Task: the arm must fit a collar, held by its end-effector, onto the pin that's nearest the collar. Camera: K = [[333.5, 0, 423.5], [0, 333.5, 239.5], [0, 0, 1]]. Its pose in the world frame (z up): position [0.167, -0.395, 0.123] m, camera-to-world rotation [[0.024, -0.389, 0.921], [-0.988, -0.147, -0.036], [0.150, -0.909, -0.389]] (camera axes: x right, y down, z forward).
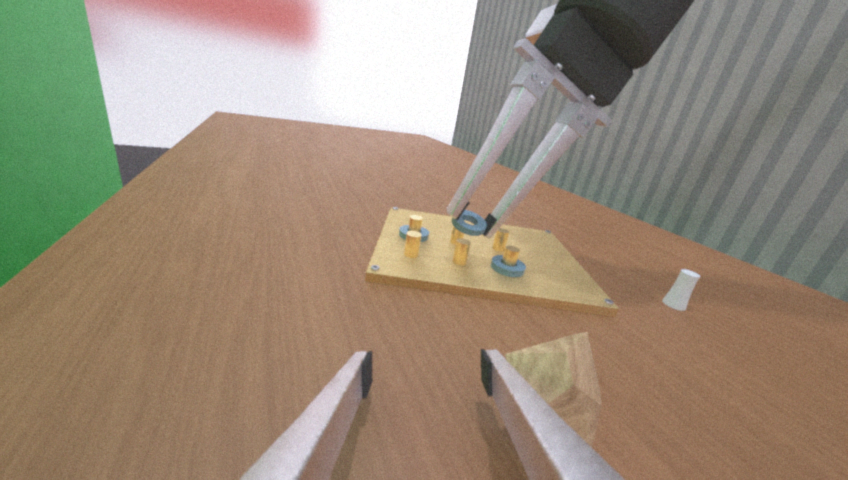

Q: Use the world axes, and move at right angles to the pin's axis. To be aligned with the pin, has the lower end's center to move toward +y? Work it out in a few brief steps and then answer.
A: Move to the right ≈ -0.4 mm, along [-0.17, -0.99, 0.00]
Move further from the camera ≈ -6.4 mm, along [0.99, -0.17, 0.00]
y: -0.4 × -0.99 + -6.4 × -0.17 = 1.5 mm
Answer: yes

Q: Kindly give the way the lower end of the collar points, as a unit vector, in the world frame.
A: [0.22, 0.13, -0.97]

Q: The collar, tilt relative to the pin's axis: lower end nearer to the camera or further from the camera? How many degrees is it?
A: 12° further

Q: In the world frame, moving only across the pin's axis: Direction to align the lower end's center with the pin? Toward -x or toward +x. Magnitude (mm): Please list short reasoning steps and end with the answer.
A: Move to the right ≈ -0.4 mm, along [-0.17, -0.99, 0.00]
Move further from the camera ≈ -6.4 mm, along [0.99, -0.17, 0.00]
x: -0.4 × -0.17 + -6.4 × 0.99 = -6.3 mm
Answer: 6.3 mm -x

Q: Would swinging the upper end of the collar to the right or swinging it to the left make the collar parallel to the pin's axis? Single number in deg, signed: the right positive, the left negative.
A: -10

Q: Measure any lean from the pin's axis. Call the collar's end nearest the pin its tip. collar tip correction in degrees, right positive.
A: 10

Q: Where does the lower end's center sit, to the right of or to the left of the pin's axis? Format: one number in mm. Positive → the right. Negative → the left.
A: 0.4

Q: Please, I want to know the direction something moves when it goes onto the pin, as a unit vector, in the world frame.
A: [0.00, 0.00, -1.00]

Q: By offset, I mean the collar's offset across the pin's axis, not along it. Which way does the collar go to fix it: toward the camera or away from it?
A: Toward the camera, 6.4 mm.

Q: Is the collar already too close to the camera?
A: No

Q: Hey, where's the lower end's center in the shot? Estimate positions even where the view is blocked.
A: [467, 225]

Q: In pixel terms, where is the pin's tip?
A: [463, 241]

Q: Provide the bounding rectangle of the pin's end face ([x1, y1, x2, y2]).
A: [456, 238, 470, 244]

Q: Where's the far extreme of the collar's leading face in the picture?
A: [469, 217]

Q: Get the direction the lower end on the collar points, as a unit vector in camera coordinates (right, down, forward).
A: [-0.27, 0.77, 0.58]

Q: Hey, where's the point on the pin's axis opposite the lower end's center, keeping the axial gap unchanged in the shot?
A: [466, 228]

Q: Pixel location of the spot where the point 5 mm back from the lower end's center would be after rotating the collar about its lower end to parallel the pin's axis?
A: [468, 219]

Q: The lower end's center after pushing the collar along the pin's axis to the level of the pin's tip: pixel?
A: [464, 238]
